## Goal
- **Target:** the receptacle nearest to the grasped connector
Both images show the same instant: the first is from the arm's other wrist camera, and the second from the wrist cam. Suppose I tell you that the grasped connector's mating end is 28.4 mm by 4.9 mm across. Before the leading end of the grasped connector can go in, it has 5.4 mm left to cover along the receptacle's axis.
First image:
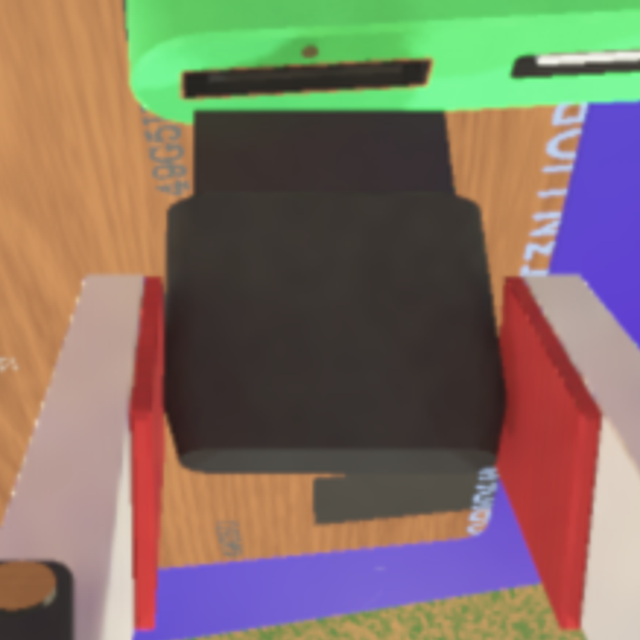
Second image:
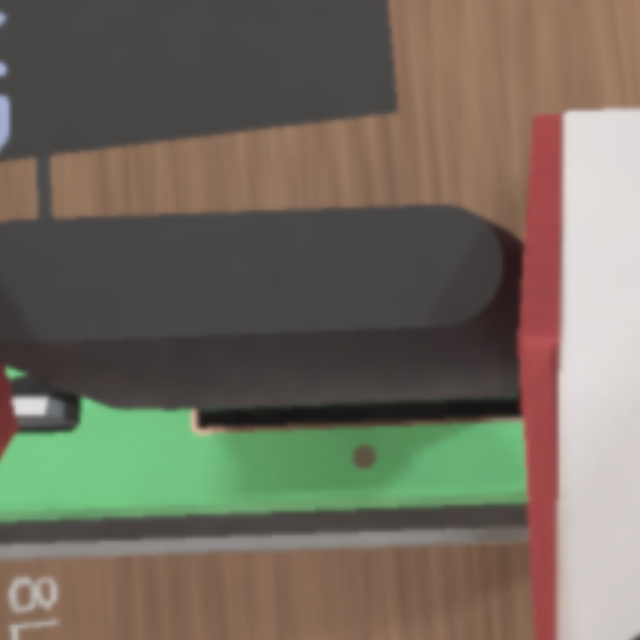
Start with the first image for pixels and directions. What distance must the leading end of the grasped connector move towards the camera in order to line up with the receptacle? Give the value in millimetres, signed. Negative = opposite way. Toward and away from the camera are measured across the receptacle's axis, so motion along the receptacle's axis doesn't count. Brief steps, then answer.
The first image: leading end at [317, 119], receptacle at [306, 78]
The second image: leading end at [341, 374], receptacle at [365, 391]
Let g be the gap along the axis, d the offset away from the first image's camera, and s the offset to the right in the first image
s ≈ 0.6 mm
In the first image it looks 4.9 mm out along the axis: 0.81 g + 0.59 d = 4.9
In the second image it looks -0.2 mm across the axis (down is positive): -0.76 d + 0.65 s = -0.2
Solving: g = 5.5 mm, d = 0.8 mm
Answer: 0.8

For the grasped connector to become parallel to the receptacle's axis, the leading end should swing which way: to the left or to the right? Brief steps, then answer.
Leading end at [317, 119]
30 mm back along its center line: [331, 362]
If it were straight, that would be at [353, 361]
The difference has a component of 21.8 px to the left
At about 9.92 px/mm, that's 21.8 / 9.92 = 2.2 mm
Its tail end leans asin(2.2 / 30) = 4° that way, so its leading end points to the right
Answer: left
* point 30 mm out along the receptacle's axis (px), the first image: [340, 310]
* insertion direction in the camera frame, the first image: [-0.07, -0.82, 0.57]
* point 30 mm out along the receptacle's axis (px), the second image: [265, 333]
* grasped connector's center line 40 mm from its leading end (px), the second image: [227, 273]
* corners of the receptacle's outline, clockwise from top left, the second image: [197, 367], [536, 353], [537, 416], [195, 429]
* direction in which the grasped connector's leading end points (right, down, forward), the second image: [-0.01, 0.26, 0.97]
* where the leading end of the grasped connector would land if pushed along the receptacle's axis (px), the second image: [356, 383]
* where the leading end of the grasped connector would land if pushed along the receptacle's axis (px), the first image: [312, 82]
